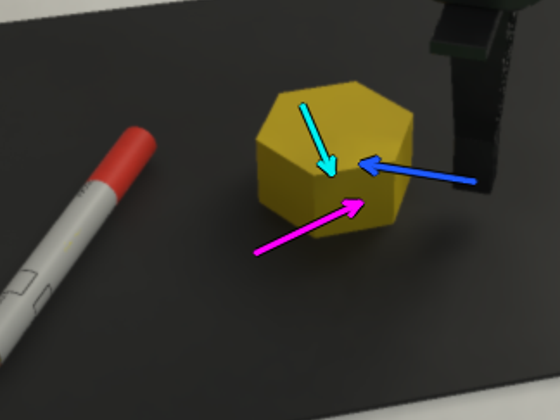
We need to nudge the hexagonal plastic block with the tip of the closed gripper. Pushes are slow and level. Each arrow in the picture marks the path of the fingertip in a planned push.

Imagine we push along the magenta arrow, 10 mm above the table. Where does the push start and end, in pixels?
From (256, 252) to (360, 202)

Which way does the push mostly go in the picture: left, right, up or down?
right

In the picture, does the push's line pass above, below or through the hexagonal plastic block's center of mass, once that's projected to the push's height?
Below it

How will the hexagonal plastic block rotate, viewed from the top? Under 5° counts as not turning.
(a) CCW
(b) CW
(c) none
a
